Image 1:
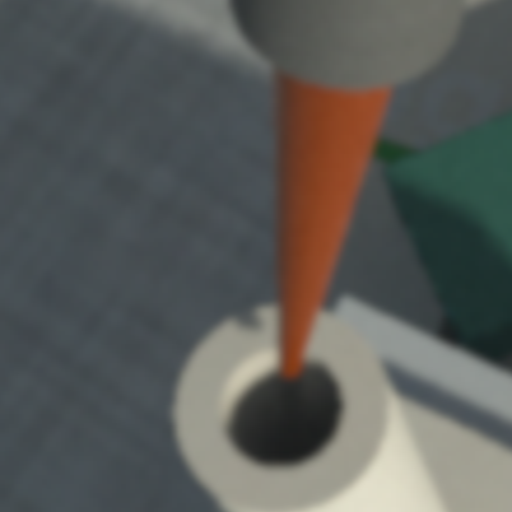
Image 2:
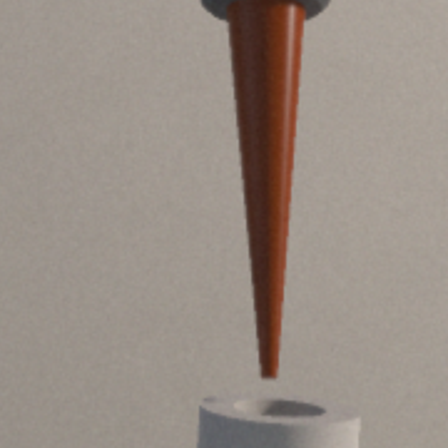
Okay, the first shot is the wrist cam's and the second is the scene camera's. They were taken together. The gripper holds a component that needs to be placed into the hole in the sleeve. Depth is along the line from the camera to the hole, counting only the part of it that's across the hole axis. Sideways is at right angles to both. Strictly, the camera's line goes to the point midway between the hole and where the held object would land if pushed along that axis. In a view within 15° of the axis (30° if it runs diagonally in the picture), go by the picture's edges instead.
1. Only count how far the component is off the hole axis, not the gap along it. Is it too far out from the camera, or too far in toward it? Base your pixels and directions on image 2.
Too far out from the camera, 2.5 mm.
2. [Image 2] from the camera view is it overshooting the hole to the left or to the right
to the left
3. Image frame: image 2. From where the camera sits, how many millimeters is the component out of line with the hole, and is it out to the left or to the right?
1.5 mm, to the left
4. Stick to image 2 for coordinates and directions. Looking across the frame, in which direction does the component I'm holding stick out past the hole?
To the left.
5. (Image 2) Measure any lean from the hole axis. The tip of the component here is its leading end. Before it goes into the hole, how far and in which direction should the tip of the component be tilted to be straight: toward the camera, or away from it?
20° away from the camera
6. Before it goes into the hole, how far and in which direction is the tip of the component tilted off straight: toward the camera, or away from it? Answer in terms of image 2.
20° toward the camera
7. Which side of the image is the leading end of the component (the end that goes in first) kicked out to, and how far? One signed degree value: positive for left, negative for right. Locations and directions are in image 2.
-4°
